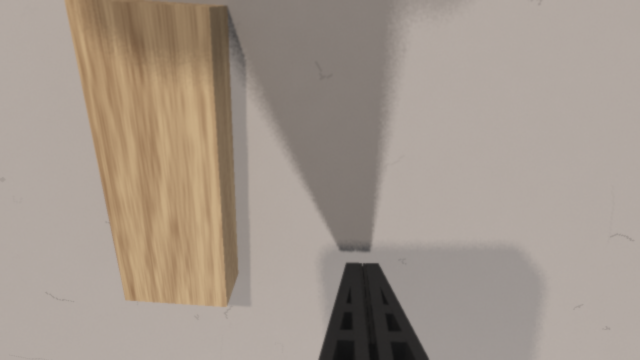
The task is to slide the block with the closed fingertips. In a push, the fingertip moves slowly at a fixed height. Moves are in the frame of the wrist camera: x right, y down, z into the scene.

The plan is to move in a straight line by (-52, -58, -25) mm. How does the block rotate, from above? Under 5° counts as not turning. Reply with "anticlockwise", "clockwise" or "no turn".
anticlockwise
